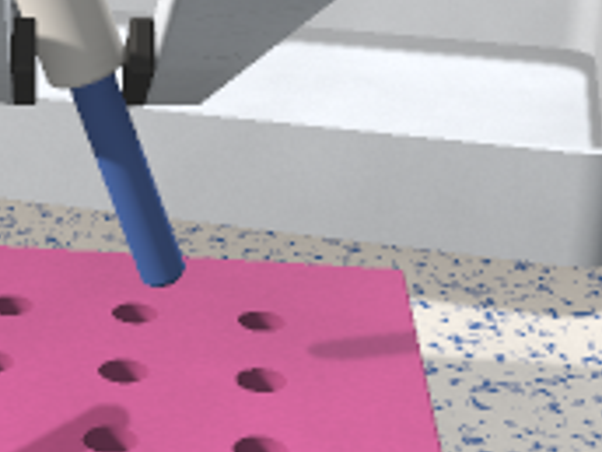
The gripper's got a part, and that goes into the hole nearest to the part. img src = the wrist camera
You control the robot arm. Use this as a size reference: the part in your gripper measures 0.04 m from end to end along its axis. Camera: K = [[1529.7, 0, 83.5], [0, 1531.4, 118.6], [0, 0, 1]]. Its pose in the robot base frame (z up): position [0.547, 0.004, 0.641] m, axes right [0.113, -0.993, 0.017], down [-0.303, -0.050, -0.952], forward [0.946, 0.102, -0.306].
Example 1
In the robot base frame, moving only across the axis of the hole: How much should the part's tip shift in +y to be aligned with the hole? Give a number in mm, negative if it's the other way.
4.1

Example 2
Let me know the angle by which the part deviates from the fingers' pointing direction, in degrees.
62°

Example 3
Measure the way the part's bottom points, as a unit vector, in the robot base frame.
[0.05, -0.35, -0.94]

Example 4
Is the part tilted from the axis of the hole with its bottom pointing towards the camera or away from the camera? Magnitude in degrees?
Away, 2°

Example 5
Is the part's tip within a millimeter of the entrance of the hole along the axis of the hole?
No

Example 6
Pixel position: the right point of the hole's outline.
[149, 372]

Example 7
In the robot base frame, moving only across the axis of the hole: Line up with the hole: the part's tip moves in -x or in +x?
-x

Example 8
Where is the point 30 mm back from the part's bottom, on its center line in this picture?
[70, 23]

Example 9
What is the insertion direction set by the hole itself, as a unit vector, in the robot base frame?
[0.00, 0.00, -1.00]

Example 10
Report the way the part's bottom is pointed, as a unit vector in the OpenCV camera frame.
[0.34, 0.89, 0.30]

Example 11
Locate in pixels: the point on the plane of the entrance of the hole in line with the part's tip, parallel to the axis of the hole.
[163, 365]

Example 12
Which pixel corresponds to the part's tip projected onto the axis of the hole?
[126, 284]

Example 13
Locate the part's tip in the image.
[166, 279]

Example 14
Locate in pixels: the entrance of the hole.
[123, 371]

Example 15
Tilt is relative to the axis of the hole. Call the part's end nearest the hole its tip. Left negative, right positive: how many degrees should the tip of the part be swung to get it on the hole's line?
-21°

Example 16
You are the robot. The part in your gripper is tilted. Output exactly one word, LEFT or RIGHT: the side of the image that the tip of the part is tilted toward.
RIGHT
